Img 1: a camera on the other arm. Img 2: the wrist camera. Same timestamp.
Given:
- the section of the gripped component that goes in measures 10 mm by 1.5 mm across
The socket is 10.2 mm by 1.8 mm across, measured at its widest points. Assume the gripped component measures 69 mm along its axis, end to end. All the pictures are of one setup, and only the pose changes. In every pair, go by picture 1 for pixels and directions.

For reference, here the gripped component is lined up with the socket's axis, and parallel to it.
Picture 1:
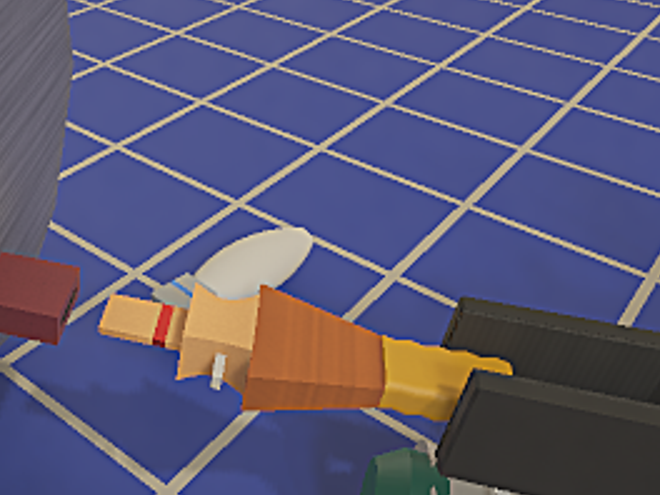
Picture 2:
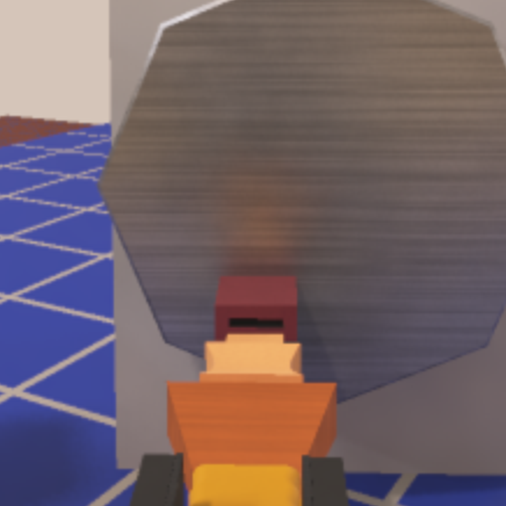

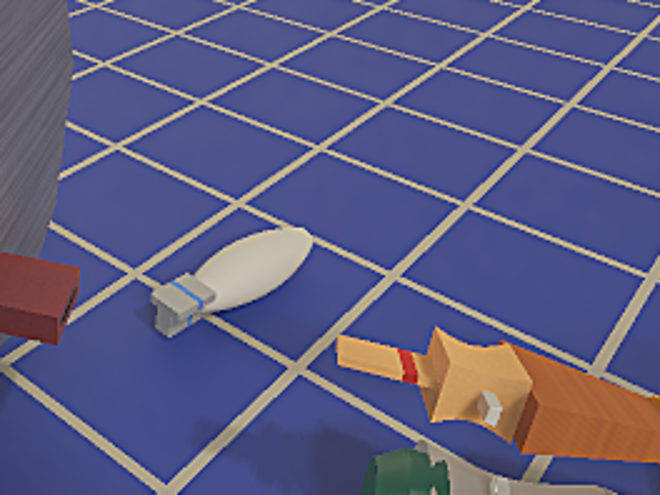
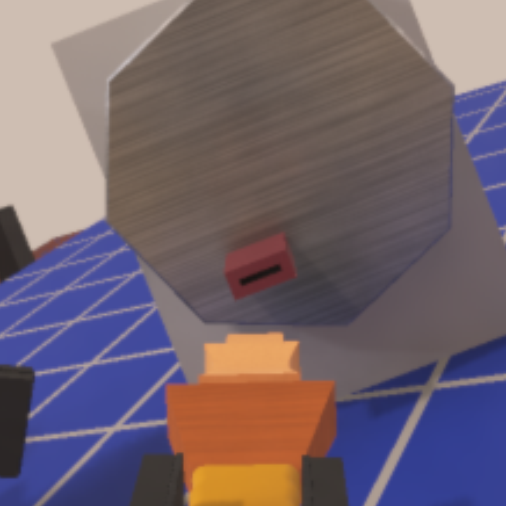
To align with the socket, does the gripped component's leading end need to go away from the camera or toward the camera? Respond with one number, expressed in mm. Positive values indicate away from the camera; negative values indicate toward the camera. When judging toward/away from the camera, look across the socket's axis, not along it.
2.0
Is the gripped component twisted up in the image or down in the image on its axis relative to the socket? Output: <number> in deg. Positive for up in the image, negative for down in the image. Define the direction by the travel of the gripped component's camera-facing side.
19
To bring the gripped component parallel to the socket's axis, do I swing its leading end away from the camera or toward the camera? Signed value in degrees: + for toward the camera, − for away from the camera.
1
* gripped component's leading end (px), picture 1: (337, 348)
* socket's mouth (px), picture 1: (69, 305)
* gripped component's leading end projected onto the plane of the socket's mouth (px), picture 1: (69, 293)
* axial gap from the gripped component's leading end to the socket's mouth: 48.0 mm

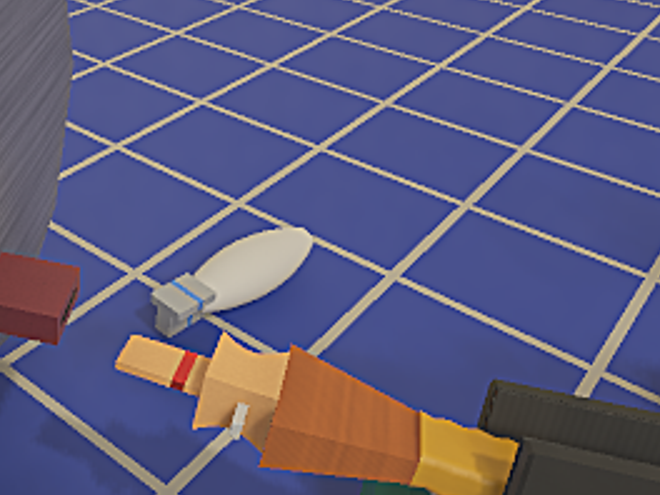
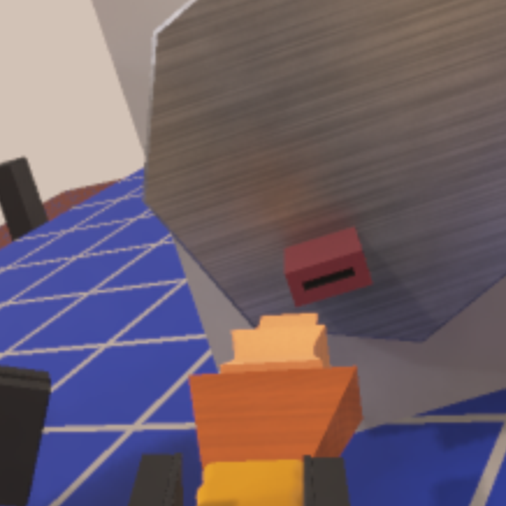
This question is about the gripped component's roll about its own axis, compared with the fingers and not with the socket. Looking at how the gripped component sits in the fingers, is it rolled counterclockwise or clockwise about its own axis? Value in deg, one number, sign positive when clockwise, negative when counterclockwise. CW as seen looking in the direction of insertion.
-7
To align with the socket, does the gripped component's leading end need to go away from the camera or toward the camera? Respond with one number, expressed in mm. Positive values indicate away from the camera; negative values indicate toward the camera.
5.6
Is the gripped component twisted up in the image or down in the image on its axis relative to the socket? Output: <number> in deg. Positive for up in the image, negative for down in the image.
11
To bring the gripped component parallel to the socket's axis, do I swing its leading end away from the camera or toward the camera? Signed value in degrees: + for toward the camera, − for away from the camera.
4
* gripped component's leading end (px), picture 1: (124, 350)
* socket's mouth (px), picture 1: (69, 305)
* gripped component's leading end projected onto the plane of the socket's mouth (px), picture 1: (56, 335)
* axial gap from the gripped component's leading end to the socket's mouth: 12.5 mm

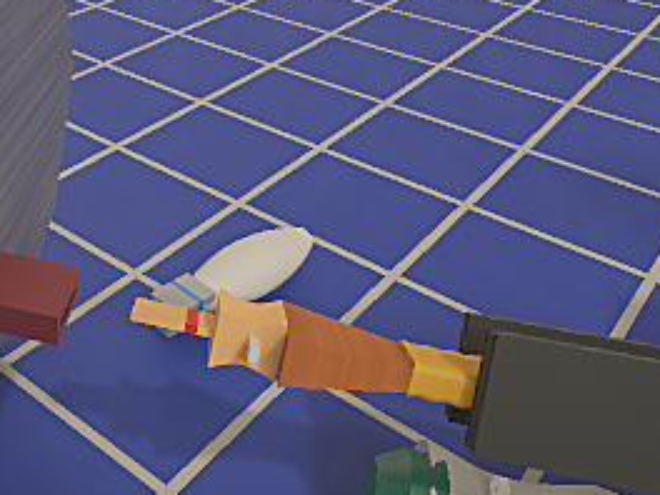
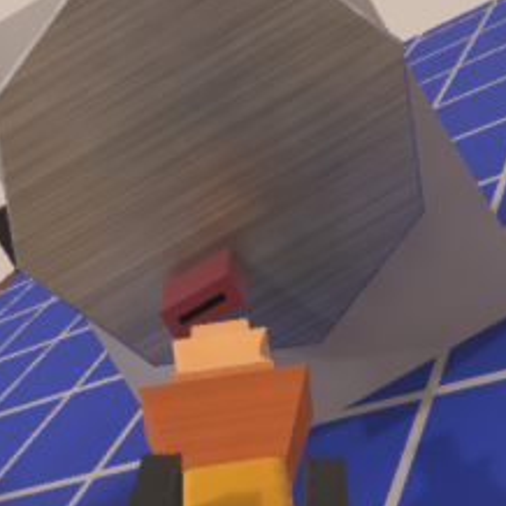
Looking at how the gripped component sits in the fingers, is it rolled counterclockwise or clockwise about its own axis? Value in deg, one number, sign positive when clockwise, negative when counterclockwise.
-7
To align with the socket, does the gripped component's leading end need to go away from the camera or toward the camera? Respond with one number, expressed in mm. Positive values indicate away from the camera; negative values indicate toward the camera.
-3.3
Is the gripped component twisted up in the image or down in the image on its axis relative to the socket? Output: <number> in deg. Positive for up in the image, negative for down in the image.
23
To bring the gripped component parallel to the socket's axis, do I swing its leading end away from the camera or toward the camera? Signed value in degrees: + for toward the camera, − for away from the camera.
-3
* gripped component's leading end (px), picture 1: (133, 308)
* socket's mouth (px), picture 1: (69, 305)
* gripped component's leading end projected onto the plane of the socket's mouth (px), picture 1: (74, 295)
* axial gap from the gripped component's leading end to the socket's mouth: 11.7 mm
